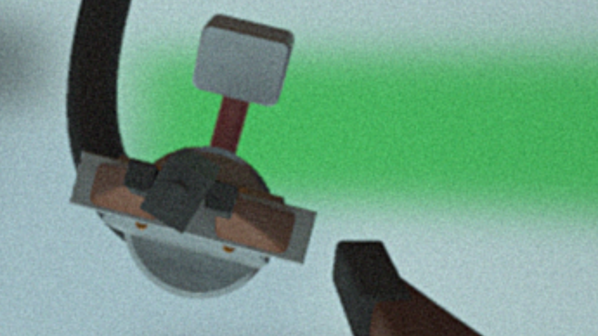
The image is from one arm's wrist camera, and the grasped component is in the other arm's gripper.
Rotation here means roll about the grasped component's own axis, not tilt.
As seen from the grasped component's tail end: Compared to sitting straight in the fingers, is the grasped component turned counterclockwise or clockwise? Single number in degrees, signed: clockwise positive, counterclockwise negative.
-17.0
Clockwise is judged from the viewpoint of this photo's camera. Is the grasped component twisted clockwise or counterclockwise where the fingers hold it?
clockwise
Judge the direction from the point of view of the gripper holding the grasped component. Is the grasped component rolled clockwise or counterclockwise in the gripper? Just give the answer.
counterclockwise
